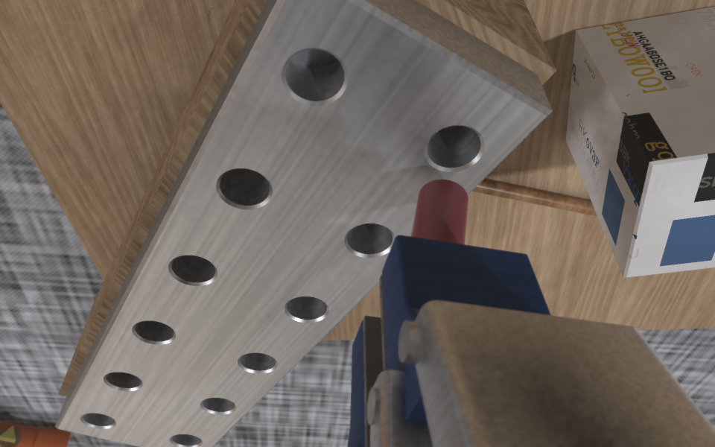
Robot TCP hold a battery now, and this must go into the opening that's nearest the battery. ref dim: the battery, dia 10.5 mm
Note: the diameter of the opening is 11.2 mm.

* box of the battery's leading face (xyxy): [419, 178, 467, 215]
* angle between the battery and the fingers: 12 degrees
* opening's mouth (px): [454, 149]
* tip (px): [443, 197]

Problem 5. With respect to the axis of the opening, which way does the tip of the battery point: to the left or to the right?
right

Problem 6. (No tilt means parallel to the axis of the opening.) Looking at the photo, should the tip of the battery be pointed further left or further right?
It should be pointed further left.
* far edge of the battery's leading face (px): [446, 215]
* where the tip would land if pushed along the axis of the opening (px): [440, 178]
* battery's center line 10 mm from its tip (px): [438, 229]
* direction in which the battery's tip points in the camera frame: [0.20, -0.66, 0.72]
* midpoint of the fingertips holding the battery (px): [431, 305]

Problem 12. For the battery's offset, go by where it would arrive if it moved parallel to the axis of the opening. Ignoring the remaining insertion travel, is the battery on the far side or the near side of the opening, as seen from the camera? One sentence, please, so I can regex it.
It is on the far side.

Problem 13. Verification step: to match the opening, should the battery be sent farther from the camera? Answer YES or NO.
NO
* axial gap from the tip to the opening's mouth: 6 mm
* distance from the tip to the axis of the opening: 8 mm
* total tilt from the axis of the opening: 12 degrees
